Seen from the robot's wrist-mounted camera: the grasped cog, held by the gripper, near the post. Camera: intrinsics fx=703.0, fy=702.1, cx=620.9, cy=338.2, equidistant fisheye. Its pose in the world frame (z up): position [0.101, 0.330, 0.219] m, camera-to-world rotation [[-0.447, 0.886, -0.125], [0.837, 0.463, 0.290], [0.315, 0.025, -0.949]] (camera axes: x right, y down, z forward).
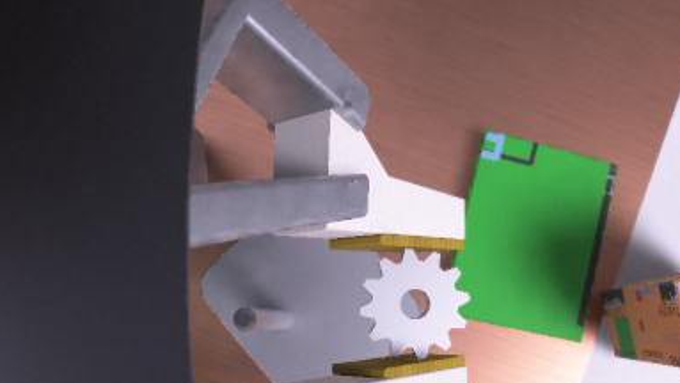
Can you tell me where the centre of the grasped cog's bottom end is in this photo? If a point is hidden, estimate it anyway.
(412, 303)
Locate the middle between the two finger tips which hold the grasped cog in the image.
(436, 302)
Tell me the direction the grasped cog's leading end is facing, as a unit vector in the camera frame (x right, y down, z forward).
[-0.37, -0.06, 0.93]
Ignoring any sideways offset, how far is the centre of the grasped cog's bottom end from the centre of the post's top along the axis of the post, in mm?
Can't tell exactly from nearly end-on: probably 9 to 26 mm. A look from the side would help.
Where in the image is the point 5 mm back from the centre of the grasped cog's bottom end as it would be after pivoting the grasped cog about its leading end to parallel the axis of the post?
(412, 302)
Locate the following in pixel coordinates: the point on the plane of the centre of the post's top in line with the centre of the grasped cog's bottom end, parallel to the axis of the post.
(410, 305)
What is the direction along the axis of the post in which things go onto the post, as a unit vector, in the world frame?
[0.00, 0.00, -1.00]
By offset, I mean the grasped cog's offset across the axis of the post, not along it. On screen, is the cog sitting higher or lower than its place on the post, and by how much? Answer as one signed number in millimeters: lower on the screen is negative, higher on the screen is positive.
+2.8 mm
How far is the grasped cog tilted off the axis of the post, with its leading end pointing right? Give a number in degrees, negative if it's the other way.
-3
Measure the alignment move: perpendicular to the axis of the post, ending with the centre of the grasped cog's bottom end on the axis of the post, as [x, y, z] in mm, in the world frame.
[20.0, -31.5, 0.0]
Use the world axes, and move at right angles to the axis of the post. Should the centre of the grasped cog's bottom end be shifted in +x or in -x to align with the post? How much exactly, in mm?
20.0 mm +x
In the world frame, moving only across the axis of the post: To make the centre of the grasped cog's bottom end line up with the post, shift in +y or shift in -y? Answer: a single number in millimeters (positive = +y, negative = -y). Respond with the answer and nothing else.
-31.5
